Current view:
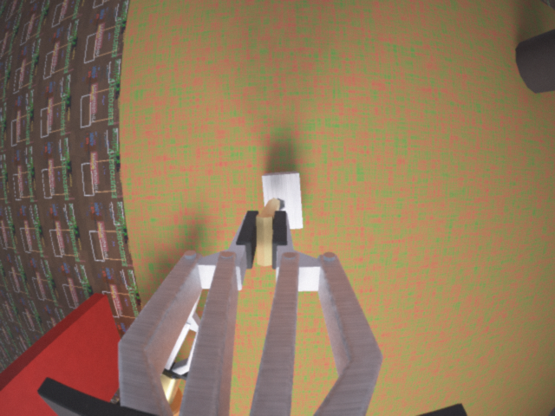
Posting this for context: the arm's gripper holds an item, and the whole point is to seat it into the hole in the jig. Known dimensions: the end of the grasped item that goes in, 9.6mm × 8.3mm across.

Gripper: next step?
Swing the item's tail end 2.5 degrees right, pivoting on its tip. Turn it 4.4 degrees counterclockwise, as seen from its tail end. Move the item 3 mm right and 3 mm toward the bottom of the picture. Then push it straight in.
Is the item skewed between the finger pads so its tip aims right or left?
Right
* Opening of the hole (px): [278, 204]
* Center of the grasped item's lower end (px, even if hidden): [274, 203]
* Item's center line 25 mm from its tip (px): [271, 210]
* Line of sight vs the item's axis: 11.2 degrees
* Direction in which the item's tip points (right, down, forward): [0.06, -0.19, 0.98]
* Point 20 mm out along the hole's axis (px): [278, 209]
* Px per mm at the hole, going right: 1.3
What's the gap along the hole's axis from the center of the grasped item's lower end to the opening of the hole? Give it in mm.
Can't tell exactly when looking along the axis: probably 5 to 28 mm. A side view would help.
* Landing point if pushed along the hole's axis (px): [274, 200]
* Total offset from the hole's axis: 4 mm
